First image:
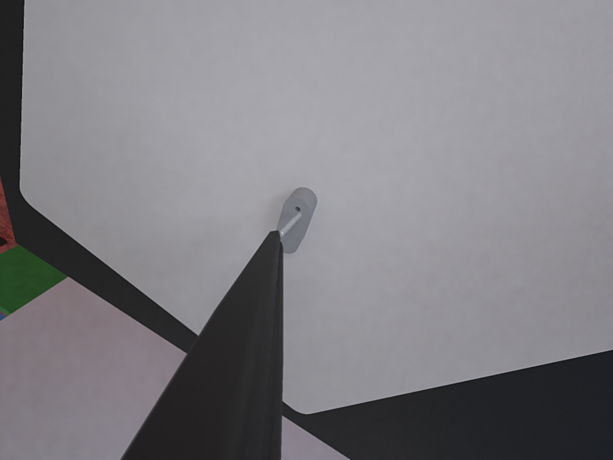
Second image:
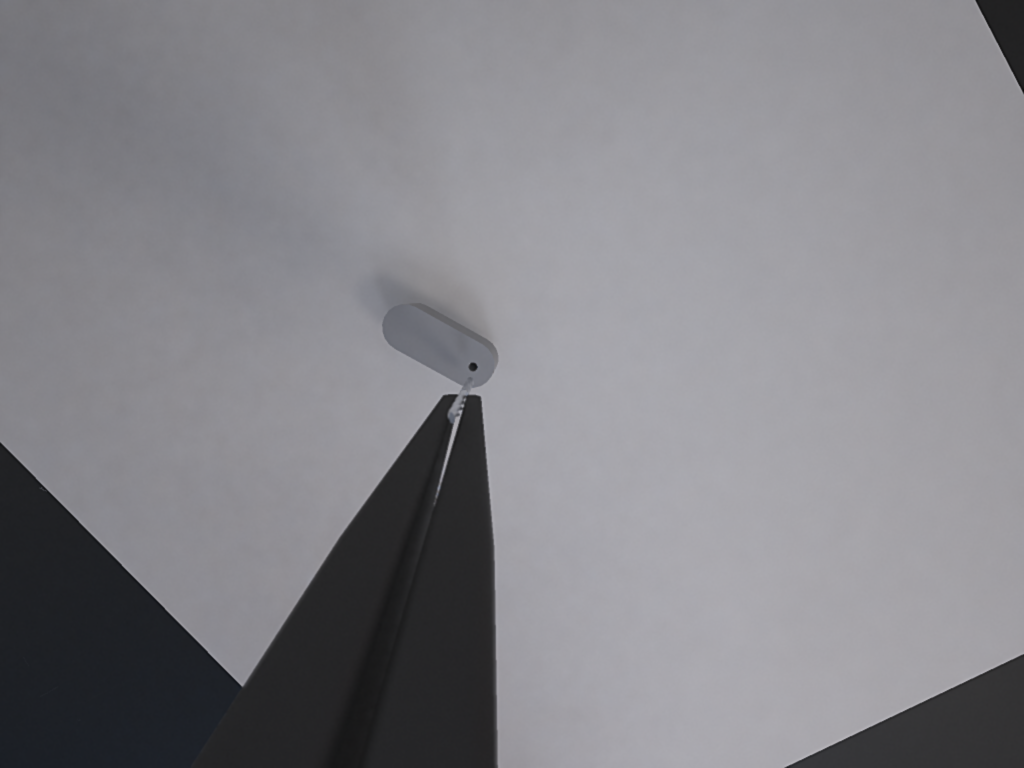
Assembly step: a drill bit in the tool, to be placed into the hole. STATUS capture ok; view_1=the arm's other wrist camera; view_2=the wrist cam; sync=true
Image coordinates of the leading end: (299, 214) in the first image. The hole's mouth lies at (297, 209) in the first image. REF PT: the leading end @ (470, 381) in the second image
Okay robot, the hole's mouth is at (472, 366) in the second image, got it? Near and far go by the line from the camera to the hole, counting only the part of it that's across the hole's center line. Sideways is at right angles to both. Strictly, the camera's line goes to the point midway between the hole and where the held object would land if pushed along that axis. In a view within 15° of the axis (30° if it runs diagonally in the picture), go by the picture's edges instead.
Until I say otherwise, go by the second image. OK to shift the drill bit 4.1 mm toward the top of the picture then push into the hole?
No. Swing the drill bit's tail end 4° to the left and 3° toward the bottom of the picture, pivoting on its leading end. Then make that move, and guide it straight in.

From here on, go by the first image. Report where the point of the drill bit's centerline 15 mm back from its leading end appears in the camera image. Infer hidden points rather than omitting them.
(289, 225)

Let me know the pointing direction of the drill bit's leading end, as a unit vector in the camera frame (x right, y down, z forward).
[0.36, -0.45, 0.82]

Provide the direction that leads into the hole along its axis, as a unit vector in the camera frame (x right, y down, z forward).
[0.30, -0.52, 0.80]

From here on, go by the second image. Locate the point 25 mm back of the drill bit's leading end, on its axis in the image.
(464, 393)

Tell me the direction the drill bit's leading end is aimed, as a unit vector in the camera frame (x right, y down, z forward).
[-0.02, -0.17, 0.99]

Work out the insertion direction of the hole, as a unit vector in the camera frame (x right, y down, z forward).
[0.06, -0.22, 0.97]

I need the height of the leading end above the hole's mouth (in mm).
7.6 mm

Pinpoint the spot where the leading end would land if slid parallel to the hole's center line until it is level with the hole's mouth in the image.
(473, 377)

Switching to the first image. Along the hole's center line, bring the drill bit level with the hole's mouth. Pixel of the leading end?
(303, 209)

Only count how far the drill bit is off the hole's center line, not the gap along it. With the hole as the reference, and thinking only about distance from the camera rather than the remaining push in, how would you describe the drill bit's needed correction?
Further from the camera

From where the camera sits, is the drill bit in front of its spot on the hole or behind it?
in front
